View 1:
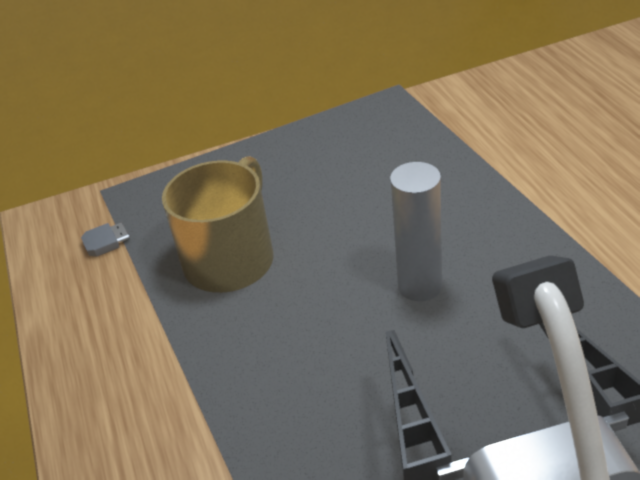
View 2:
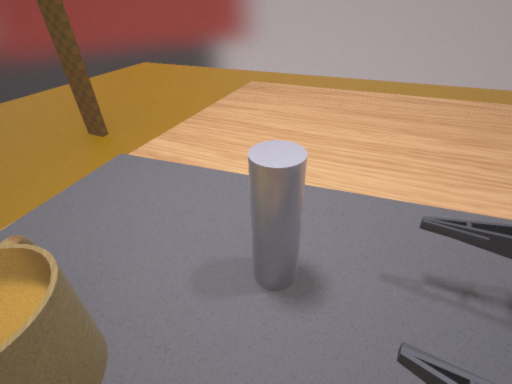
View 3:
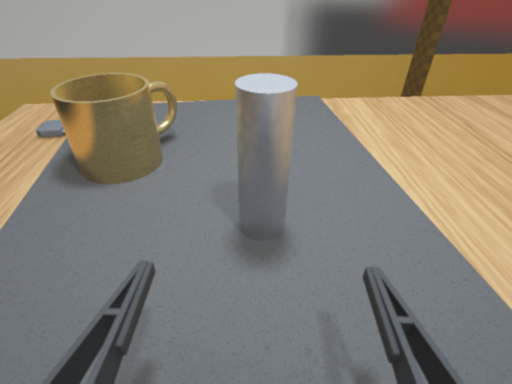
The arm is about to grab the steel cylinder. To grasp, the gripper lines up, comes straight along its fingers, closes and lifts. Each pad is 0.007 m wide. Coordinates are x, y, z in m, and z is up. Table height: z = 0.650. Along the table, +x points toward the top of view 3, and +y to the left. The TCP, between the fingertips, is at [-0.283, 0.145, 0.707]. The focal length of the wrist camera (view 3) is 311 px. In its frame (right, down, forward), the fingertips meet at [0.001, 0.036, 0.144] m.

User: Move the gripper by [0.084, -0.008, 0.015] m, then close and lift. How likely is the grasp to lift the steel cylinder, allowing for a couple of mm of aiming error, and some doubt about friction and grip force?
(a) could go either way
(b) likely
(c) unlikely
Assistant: a

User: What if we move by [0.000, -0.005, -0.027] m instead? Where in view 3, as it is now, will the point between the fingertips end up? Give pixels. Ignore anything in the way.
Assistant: [266, 303]

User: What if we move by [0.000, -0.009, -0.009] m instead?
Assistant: [277, 281]

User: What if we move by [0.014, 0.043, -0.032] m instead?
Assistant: [181, 285]

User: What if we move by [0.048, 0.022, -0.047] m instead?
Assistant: [225, 257]
